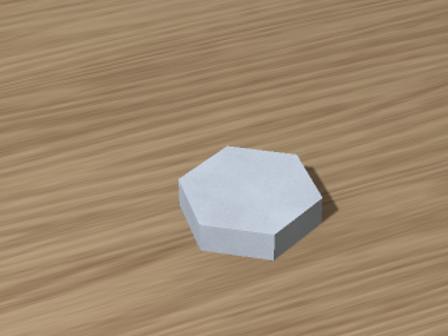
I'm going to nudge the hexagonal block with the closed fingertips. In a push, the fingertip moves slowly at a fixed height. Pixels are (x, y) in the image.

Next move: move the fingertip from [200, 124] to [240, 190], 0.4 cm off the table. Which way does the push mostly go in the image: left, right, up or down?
down

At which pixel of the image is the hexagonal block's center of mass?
[249, 201]

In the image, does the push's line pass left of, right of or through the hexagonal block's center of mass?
Through it

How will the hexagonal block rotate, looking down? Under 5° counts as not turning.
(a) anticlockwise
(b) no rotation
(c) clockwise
b
